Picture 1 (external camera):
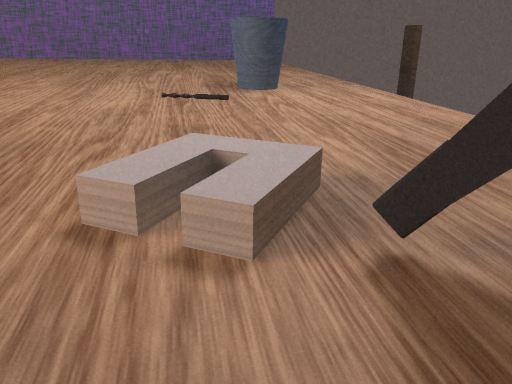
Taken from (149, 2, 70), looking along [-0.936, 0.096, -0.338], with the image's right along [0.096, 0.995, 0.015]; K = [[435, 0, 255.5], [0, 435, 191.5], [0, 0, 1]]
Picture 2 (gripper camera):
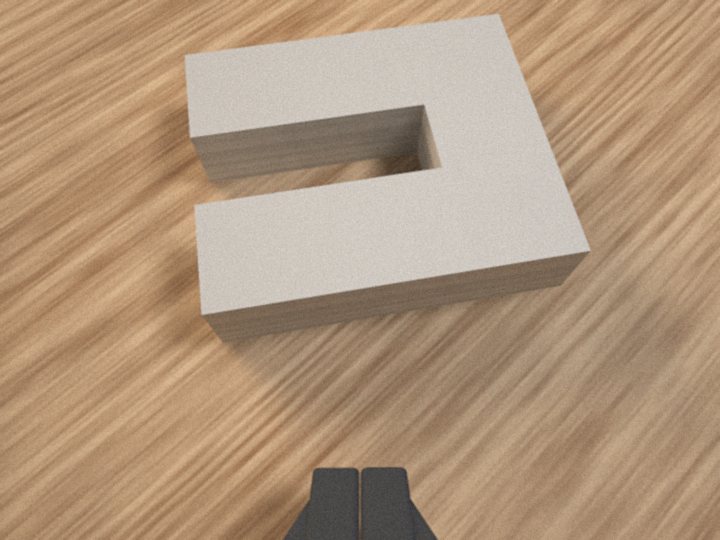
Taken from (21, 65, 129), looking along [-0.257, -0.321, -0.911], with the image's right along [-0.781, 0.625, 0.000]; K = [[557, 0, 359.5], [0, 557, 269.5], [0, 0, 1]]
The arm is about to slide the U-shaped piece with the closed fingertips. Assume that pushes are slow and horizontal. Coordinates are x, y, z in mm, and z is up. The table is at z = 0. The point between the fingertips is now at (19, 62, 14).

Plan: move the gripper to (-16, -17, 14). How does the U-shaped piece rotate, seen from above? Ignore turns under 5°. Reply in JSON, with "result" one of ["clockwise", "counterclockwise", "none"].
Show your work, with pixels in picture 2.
The push goes from (360, 499) to (270, 141).
In picture 2, it goes mostly up.
The center of mass is at (380, 166). Projected to the push's height, it's at (381, 156).
The push's line passes left of the center of mass.
Pushing up, left of the center of mass, turns it clockwise.
Answer: {"result": "clockwise"}

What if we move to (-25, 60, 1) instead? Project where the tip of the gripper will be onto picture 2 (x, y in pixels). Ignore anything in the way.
(499, 368)

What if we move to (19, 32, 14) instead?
(270, 378)

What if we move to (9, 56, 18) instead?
(377, 440)

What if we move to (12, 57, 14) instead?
(373, 456)

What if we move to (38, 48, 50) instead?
(174, 502)
